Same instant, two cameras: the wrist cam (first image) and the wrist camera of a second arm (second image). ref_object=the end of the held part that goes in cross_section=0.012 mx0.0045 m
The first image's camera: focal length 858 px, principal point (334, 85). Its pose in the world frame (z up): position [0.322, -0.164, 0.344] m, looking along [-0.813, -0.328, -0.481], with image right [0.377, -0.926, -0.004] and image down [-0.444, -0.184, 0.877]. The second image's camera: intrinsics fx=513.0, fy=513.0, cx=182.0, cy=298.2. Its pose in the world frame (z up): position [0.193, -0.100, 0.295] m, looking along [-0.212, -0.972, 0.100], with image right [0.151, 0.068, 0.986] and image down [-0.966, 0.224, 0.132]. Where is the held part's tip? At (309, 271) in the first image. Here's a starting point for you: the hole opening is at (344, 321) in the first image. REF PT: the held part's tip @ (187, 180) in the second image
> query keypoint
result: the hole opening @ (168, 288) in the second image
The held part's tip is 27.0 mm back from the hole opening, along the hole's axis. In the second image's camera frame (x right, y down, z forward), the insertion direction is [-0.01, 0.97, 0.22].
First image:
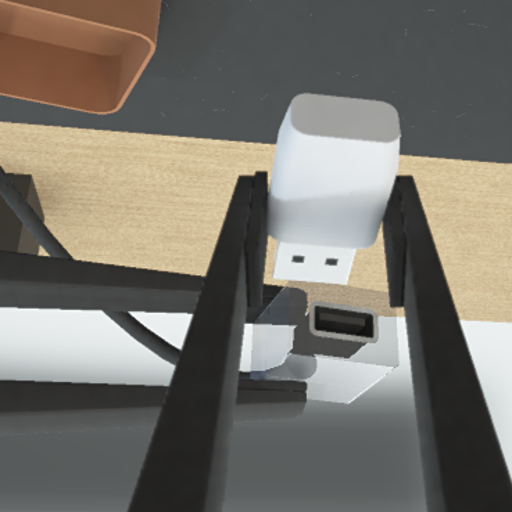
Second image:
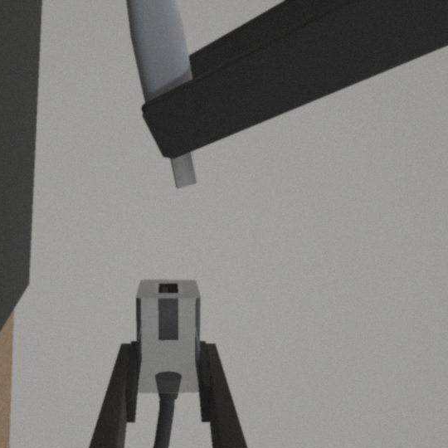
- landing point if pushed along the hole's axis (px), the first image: (258, 330)
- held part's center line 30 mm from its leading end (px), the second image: (156, 23)

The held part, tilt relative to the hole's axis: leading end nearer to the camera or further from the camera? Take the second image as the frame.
further

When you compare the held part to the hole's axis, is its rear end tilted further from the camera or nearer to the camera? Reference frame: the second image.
nearer
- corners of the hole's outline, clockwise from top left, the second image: (159, 283), (177, 283), (178, 293), (158, 293)

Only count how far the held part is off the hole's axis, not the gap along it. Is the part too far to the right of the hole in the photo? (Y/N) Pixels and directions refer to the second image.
Y

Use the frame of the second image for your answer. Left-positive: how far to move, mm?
4.2 mm
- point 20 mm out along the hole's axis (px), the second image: (168, 209)
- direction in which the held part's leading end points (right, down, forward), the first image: [-0.16, 0.75, 0.64]
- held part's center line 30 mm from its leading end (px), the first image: (340, 140)
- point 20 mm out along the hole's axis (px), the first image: (387, 281)

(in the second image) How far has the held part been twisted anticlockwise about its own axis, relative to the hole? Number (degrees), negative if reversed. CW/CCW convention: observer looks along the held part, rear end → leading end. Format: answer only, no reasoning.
-3

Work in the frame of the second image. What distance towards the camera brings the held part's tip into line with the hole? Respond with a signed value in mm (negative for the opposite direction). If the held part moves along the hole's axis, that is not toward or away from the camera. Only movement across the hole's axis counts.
-17.2

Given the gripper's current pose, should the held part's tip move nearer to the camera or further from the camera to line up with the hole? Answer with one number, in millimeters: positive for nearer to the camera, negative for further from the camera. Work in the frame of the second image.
-17.2
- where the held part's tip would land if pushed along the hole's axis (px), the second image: (186, 304)

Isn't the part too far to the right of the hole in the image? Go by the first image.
No

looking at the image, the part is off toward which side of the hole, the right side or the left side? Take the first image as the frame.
the left side
